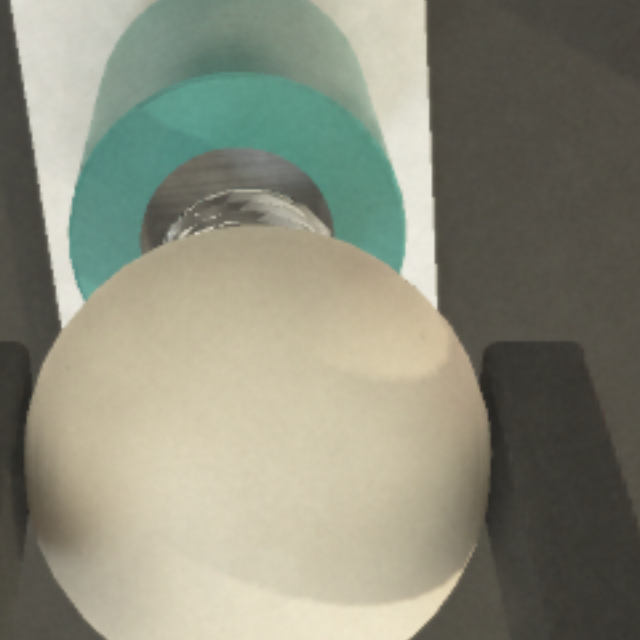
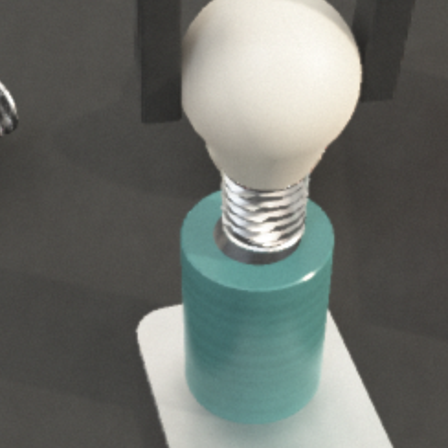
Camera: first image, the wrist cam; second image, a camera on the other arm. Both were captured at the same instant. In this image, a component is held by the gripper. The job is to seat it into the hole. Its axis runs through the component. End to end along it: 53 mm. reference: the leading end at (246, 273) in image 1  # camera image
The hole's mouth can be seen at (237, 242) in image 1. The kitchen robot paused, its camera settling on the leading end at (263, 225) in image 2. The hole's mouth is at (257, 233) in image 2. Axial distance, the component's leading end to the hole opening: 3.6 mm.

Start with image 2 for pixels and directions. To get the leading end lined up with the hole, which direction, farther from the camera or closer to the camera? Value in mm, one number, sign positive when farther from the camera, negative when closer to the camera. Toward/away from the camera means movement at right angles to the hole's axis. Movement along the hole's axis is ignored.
+1.4
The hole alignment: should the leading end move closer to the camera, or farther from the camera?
farther
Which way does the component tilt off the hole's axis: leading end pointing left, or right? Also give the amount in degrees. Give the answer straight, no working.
0°
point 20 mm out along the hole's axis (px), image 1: (240, 326)
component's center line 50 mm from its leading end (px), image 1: (261, 555)
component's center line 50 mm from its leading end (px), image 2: (271, 11)
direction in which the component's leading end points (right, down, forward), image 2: [-0.03, 0.75, 0.66]
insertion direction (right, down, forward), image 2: [-0.03, 0.75, 0.66]
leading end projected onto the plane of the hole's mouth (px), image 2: (263, 238)
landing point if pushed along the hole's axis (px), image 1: (246, 259)
